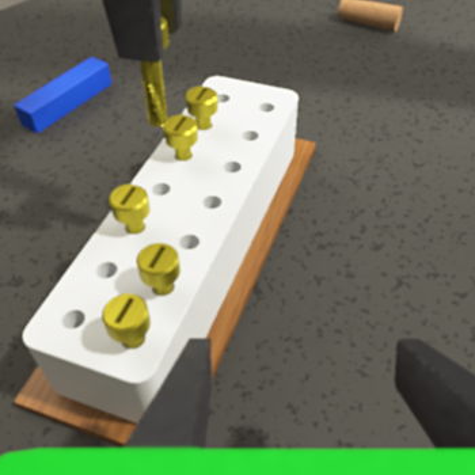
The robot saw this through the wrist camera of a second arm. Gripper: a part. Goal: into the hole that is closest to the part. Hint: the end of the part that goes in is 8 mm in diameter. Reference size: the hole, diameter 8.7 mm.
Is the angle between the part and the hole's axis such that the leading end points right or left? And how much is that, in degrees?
Left, 1 degree
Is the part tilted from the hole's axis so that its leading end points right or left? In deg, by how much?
Left, 1 degree
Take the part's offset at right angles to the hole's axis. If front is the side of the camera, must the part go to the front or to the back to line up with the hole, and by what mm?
To the front, 5.3 mm.
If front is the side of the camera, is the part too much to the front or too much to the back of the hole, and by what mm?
Too much to the back, 5.3 mm.
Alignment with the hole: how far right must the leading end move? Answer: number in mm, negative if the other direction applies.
-3.4
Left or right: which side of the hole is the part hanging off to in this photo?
right
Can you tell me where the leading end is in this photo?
(158, 122)
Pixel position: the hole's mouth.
(161, 189)
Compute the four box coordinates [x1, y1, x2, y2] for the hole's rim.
[151, 182, 171, 196]
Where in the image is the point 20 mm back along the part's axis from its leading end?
(151, 74)
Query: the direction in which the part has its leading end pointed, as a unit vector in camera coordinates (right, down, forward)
[0.01, 0.69, 0.73]
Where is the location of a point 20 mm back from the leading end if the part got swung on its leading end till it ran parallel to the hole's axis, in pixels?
(151, 76)
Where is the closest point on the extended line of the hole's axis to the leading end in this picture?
(151, 131)
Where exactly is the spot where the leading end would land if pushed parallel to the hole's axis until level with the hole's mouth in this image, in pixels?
(167, 180)
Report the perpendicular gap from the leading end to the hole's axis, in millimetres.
6.3 mm
